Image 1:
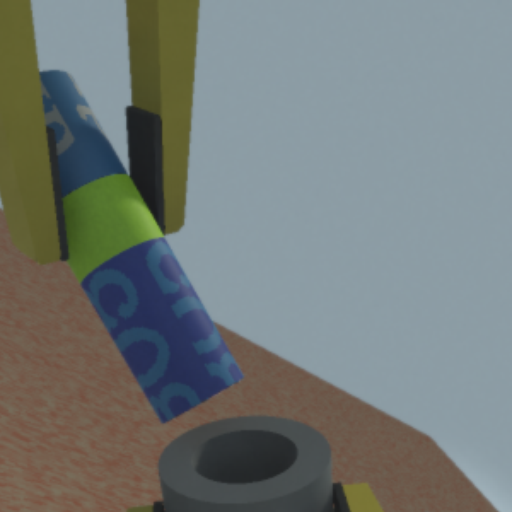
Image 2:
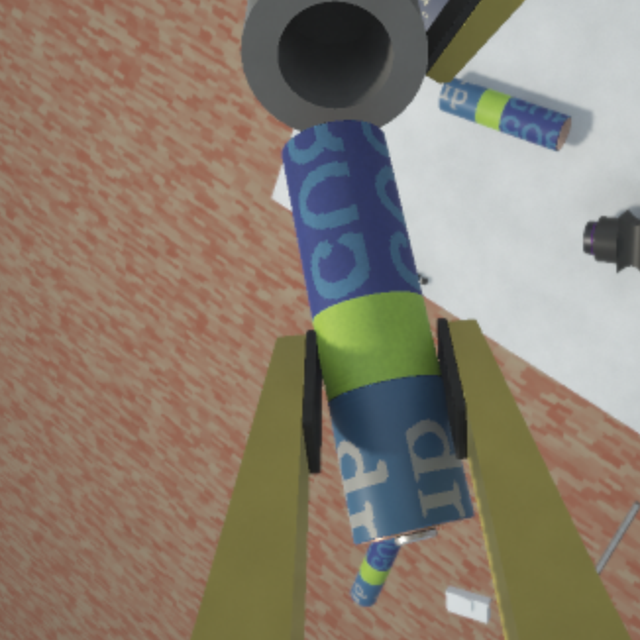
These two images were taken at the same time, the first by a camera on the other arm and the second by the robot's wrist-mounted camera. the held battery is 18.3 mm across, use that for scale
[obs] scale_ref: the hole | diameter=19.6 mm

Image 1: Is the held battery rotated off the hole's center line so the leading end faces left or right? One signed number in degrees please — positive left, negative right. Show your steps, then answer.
Leading end at (204, 401)
50 mm back along its center line: (70, 171)
If it were straight, that would be at (171, 125)
The difference has a component of 115.9 px left
At about 5.75 px/mm, that's 115.9 / 5.75 = 20.2 mm
Its tail end leans asin(20.2 / 50) = 24° that way, so its leading end points right
Final answer: -24

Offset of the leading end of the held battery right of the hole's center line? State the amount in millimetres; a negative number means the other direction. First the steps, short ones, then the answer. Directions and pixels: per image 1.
Leading end at (204, 401), hole at (244, 455)
Gap along the axis ≈ 5.9 mm
Pushed straight in, it lands at (207, 428)
Its miss has a component of 34.2 px left
Scale that way ≈ 5.27 px/mm
Offset = 34.2 / 5.27 = 6.5 mm
Final answer: -6.5

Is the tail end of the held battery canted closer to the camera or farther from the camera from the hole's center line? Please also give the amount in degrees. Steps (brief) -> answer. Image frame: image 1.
If it were straight, the held battery would be seen about 65° from end-on
It's seen about 89° from end-on
Its tail end leans 89 - 65 = 24° farther from the camera, so its leading end points closer to the camera
Final answer: Farther, 24 degrees

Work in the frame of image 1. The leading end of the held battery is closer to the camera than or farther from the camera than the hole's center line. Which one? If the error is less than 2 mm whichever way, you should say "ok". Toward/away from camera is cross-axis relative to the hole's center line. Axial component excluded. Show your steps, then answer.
Image 1: leading end at (204, 401), hole at (244, 455)
Image 2: leading end at (333, 145), hole at (335, 57)
Let g be the gap along the axis, d the offset away from image 1's camera, and s the offset to the right in image 1
s ≈ -6.5 mm
In image 1 it looks 11.1 mm out along the axis: 0.87 g + 0.5 d + 0.01 s = 11.1
In image 2 it looks -1.1 mm across the axis (right is positive): -0.54 d - 0.84 s = -1.1
Solving: g = 5.9 mm, d = 12.1 mm
Final answer: Farther
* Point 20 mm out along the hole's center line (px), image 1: (234, 353)
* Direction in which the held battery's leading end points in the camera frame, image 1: [0.49, 0.87, 0.08]
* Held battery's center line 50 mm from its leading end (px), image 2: (393, 431)
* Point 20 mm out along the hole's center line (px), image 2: (338, 114)
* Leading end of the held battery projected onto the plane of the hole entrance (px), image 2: (333, 128)

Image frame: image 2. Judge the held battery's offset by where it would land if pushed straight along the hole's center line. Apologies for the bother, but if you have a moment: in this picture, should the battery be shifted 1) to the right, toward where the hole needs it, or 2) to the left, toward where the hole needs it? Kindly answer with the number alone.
1

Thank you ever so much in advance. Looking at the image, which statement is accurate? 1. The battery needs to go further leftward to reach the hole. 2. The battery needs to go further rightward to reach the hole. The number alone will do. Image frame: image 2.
2
